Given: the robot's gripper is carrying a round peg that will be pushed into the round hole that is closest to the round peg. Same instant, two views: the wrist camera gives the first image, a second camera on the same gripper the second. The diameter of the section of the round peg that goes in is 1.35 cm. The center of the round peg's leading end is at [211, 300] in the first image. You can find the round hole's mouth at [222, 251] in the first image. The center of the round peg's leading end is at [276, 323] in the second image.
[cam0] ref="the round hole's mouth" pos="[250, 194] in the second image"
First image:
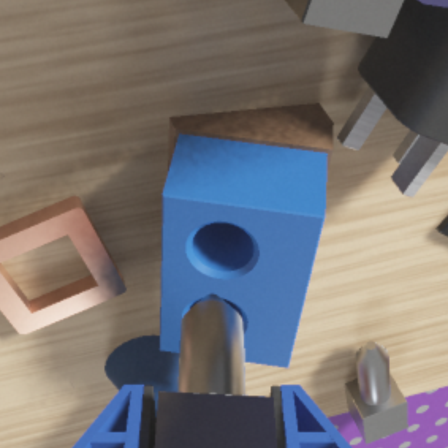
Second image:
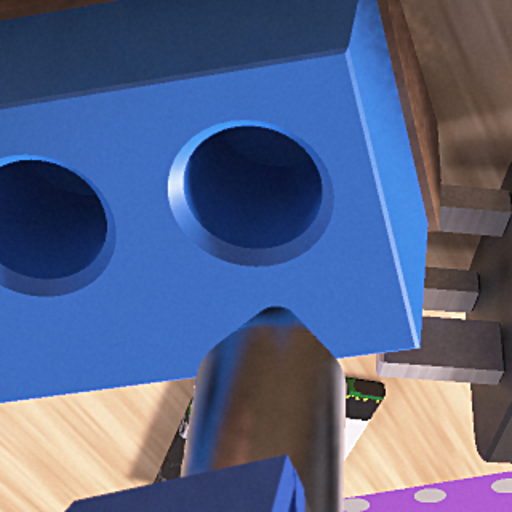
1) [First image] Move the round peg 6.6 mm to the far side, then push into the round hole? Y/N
No. Tilt the round peg's rear end 6.7° left and 3.1° to the far side, pivoting on its tip. Then make that move, and slide it straight in.
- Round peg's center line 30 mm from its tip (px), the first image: [211, 404]
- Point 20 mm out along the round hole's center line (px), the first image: [212, 306]
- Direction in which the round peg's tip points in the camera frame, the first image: [0.00, -0.74, 0.67]
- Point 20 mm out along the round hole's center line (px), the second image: [219, 301]
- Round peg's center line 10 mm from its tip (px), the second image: [269, 402]
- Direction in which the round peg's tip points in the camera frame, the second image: [0.00, -0.43, 0.90]
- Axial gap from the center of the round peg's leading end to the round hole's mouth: 25.0 mm
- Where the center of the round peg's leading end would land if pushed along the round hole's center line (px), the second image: [307, 185]
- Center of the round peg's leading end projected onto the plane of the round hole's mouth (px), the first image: [224, 230]
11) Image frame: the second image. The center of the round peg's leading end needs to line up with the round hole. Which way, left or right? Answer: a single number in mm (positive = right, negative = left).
-5.9
